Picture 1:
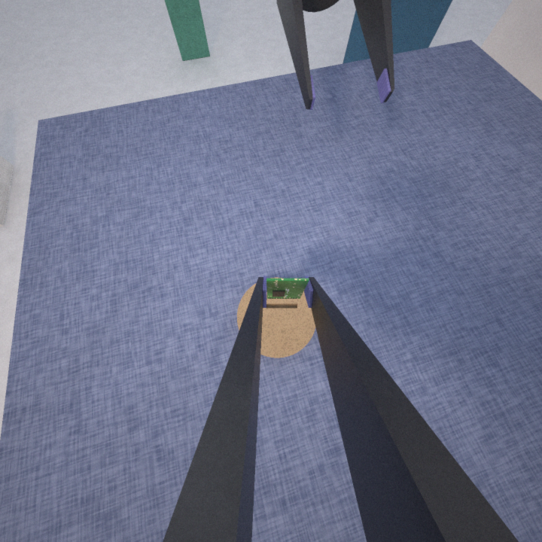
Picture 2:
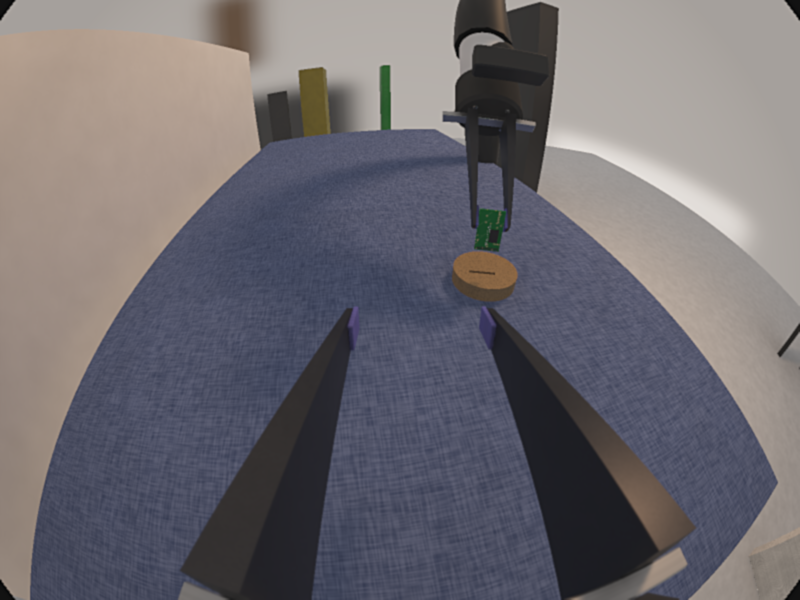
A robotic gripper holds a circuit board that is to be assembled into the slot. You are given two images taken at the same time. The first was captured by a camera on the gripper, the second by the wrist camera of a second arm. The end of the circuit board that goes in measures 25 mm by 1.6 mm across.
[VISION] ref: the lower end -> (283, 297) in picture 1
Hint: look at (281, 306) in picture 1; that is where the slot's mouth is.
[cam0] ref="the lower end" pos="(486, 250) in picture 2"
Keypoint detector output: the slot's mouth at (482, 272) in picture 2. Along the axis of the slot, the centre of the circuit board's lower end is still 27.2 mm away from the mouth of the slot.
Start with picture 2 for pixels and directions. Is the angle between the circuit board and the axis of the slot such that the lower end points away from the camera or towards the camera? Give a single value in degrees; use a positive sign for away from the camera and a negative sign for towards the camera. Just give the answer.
0
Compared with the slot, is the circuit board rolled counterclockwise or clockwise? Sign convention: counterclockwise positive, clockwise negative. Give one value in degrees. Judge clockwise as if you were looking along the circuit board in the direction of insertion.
0
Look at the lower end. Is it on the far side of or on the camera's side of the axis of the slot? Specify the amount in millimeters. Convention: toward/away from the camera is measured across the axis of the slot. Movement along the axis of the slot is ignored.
Camera's side, 0.5 mm
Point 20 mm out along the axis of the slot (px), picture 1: (283, 300)
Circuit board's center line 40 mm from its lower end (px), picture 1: (287, 281)
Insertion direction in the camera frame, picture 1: [0.00, 0.36, 0.93]
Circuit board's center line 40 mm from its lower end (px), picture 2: (492, 213)
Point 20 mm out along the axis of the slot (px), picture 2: (485, 256)
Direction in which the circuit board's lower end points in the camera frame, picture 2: [0.00, 0.76, 0.65]
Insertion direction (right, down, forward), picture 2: [0.00, 0.76, 0.65]
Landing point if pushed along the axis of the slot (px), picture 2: (482, 272)
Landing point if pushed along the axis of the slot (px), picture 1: (282, 305)
